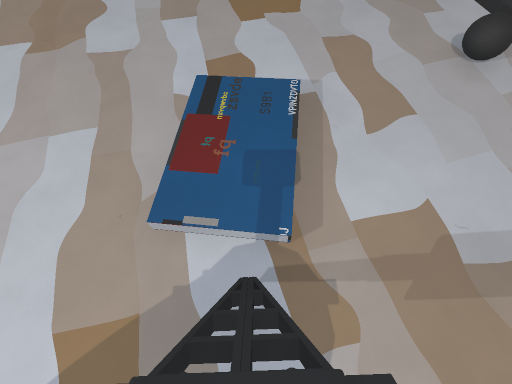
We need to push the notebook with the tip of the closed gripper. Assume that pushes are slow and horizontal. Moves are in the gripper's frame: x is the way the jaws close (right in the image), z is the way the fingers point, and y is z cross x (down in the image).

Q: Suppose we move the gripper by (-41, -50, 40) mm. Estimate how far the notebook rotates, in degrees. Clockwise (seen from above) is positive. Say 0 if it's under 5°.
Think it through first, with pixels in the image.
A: The push goes from (248, 282) to (191, 195).
In the image, it goes mostly up.
The center of mass is at (235, 145).
The push's line passes left of the center of mass.
Pushing up, left of the center of mass, turns it clockwise.
Answer: 15
